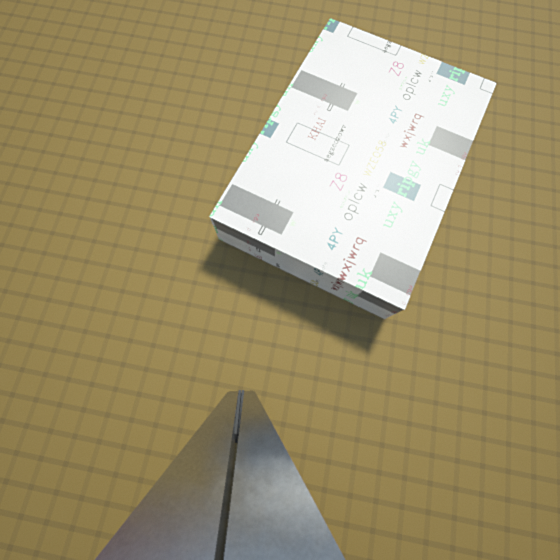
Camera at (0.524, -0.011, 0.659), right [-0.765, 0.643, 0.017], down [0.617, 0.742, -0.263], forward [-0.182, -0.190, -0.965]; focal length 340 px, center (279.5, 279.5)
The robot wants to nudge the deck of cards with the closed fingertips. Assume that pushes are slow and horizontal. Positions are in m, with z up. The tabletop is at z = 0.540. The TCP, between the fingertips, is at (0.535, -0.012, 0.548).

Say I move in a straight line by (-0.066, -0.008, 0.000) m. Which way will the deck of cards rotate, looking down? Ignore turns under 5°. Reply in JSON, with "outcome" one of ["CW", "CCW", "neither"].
{"outcome": "CCW"}
